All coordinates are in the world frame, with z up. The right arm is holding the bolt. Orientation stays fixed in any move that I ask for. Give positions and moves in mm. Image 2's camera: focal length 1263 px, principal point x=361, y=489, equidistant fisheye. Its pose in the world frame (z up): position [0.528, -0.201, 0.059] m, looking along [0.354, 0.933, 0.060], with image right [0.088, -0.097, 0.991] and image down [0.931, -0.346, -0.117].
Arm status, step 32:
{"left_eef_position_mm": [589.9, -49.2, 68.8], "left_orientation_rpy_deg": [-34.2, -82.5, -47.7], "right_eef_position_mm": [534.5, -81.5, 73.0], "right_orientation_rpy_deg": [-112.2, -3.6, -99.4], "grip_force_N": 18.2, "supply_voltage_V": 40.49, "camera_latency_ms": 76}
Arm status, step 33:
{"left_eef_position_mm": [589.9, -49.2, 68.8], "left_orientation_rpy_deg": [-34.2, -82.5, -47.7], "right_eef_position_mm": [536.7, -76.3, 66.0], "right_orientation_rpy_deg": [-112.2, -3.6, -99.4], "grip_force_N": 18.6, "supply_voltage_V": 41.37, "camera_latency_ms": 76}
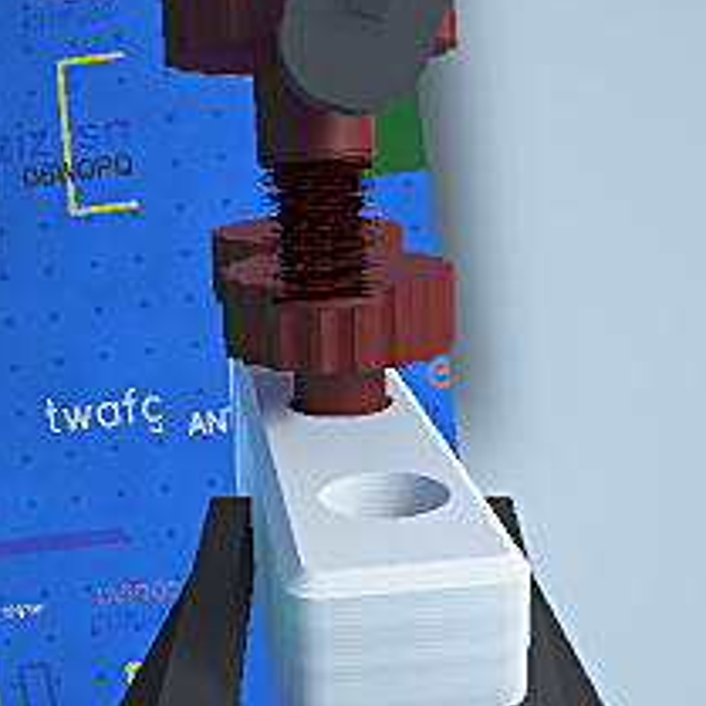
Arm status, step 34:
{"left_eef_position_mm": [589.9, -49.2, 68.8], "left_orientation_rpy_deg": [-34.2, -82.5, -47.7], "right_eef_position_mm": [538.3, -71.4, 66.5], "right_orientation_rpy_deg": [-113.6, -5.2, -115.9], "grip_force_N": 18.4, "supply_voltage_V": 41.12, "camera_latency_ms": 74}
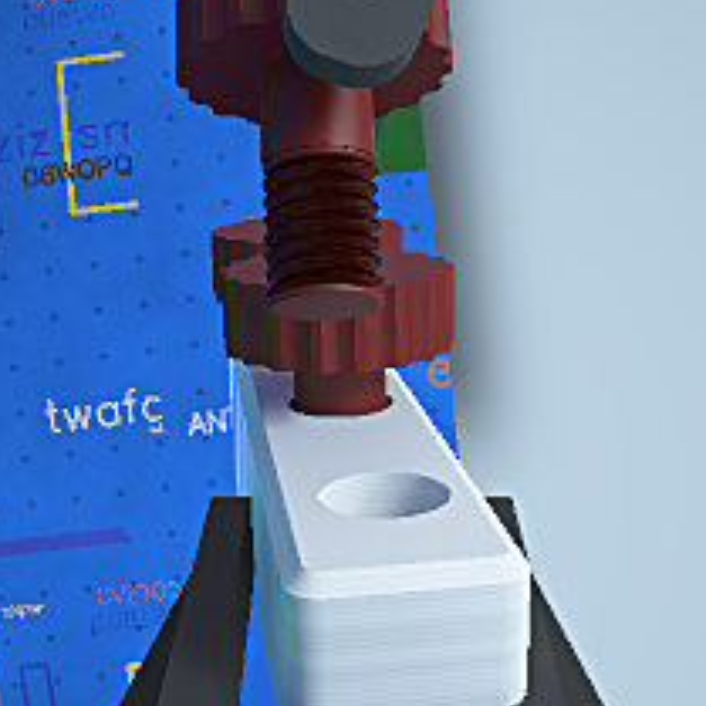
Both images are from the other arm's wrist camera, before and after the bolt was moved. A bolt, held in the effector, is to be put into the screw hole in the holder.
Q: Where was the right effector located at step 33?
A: [536.7, -76.3, 66.0]
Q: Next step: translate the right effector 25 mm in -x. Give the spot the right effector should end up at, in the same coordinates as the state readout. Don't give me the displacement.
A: [513.3, -71.4, 66.5]
